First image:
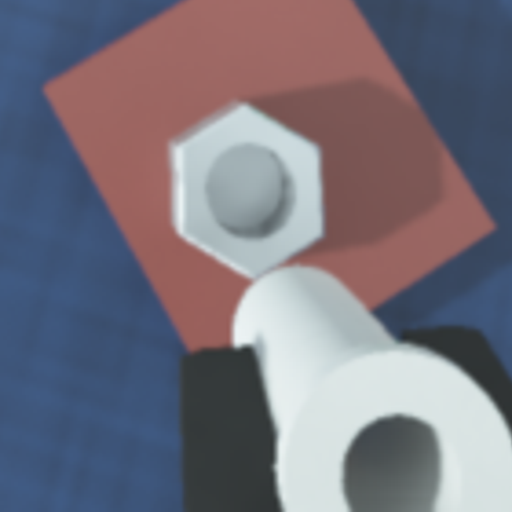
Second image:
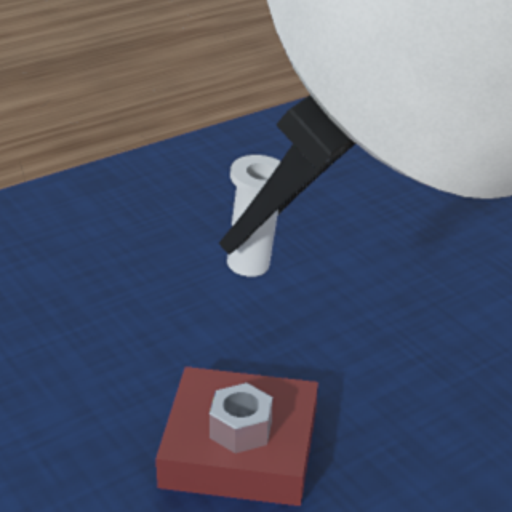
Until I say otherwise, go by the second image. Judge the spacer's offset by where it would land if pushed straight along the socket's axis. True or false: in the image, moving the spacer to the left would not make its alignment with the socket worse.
True
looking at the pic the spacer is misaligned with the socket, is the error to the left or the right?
to the right
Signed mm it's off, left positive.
-2 mm
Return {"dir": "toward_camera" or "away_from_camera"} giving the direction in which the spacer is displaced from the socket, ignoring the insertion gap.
{"dir": "toward_camera"}
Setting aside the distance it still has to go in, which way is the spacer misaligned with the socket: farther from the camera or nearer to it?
Nearer
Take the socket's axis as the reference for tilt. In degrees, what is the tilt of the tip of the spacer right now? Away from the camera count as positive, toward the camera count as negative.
+2°
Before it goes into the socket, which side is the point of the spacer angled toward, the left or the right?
It's angled toward the left.
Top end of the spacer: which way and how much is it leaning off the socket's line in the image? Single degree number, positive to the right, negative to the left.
6°
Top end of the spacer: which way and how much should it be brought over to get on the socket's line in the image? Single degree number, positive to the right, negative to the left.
-6°
